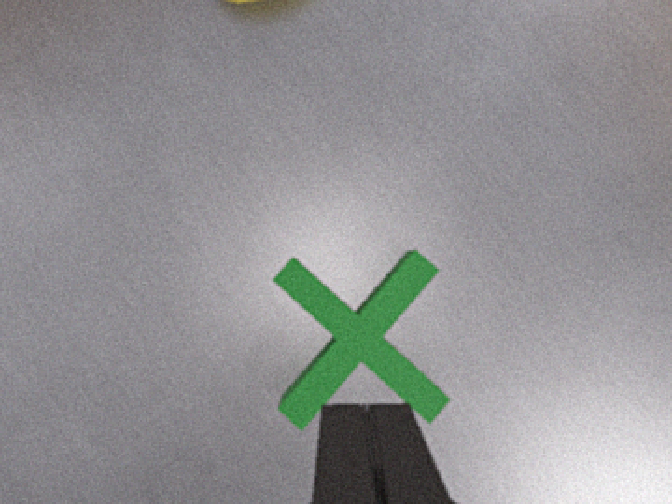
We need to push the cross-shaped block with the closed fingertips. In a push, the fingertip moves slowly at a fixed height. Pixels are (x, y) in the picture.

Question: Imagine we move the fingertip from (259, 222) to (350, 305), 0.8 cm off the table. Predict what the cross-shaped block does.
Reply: It slides, and turns clockwise by about 15° (seen from above).
